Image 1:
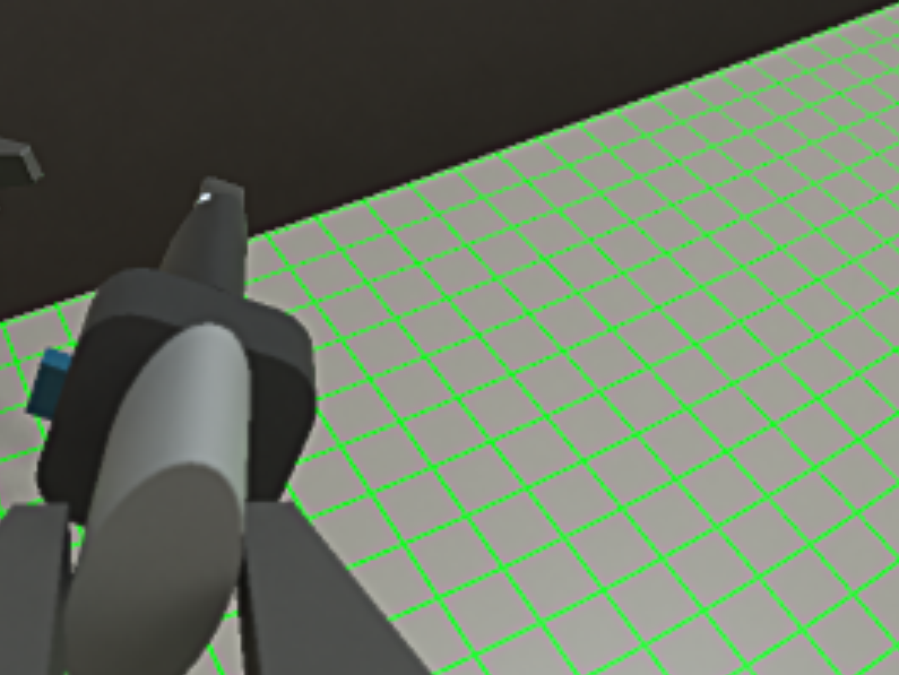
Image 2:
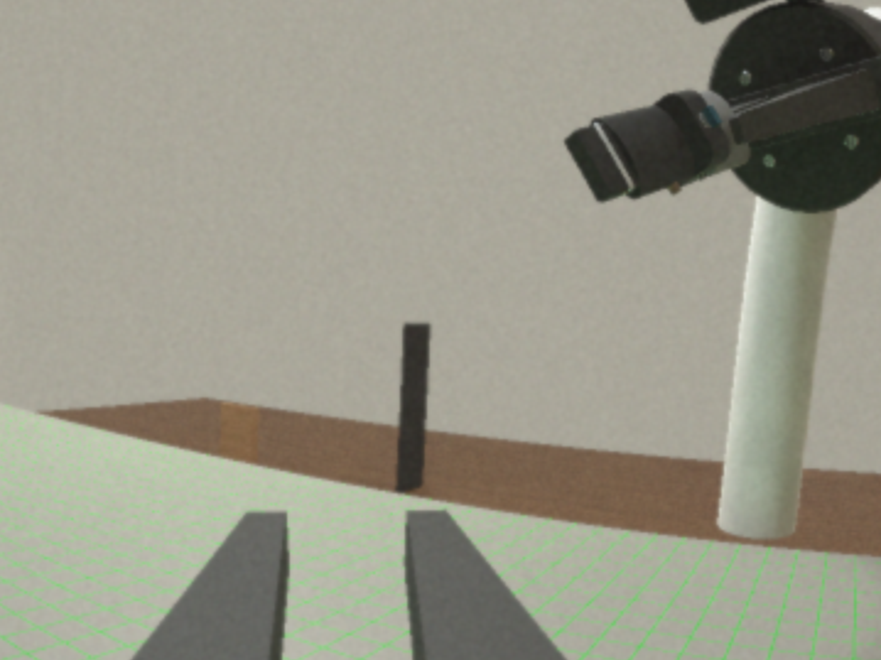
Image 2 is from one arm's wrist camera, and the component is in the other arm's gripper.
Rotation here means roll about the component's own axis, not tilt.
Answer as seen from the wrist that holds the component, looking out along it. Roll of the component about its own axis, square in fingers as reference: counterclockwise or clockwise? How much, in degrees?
Clockwise, 17.8°
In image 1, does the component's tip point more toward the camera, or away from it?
Away
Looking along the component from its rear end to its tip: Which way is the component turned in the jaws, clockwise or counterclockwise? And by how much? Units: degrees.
Clockwise, 17.8°
